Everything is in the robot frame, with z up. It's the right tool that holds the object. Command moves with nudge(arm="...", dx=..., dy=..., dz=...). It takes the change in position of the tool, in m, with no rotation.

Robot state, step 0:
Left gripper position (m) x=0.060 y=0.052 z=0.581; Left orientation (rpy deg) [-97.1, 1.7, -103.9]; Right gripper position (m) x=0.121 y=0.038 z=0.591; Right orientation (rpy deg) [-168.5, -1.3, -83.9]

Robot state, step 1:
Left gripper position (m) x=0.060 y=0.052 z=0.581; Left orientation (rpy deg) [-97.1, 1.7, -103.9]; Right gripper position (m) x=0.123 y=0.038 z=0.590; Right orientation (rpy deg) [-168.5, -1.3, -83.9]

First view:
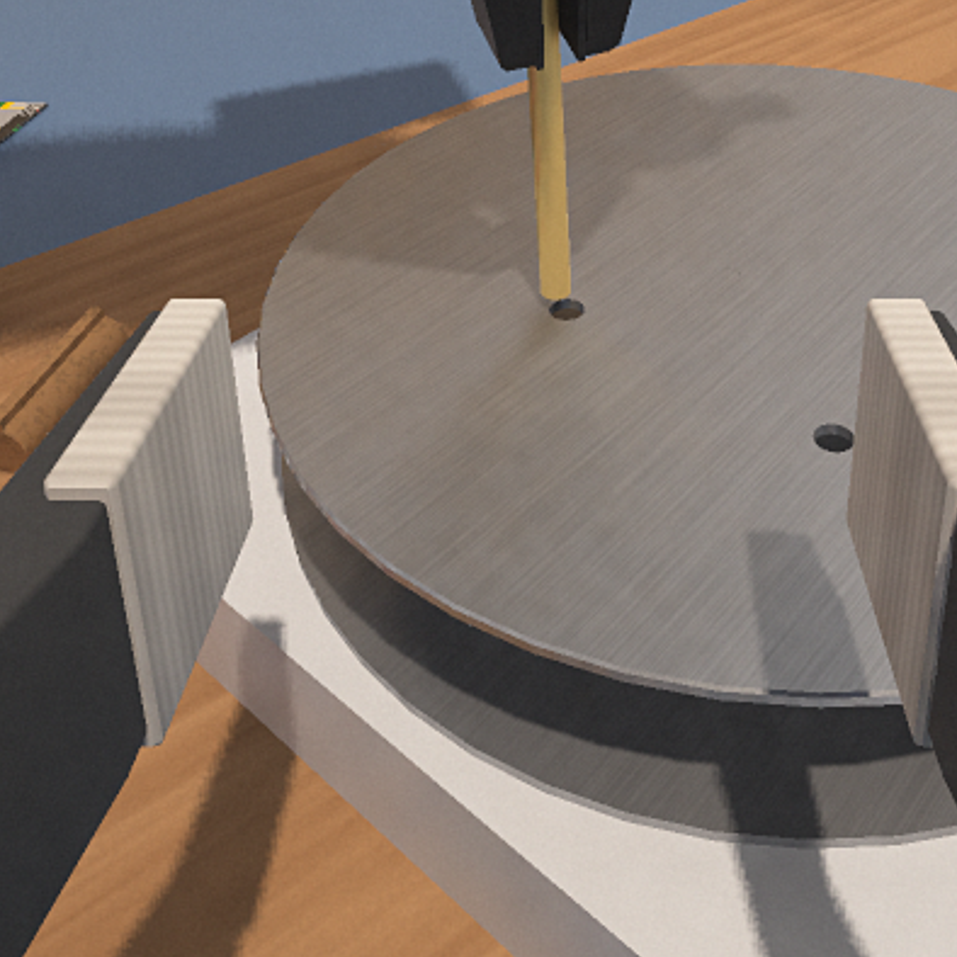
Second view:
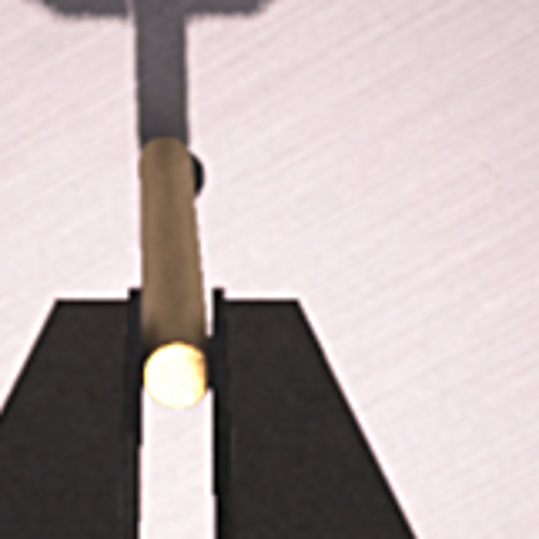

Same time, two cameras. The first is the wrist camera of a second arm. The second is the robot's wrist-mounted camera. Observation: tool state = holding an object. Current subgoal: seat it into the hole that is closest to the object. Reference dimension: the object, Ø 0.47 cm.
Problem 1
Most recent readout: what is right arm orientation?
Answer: [-168.5, -1.3, -83.9]

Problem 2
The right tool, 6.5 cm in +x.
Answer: nudge(arm="right", dx=0.065, dy=0.000, dz=0.000)

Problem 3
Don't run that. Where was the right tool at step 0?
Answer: x=0.121 y=0.038 z=0.591
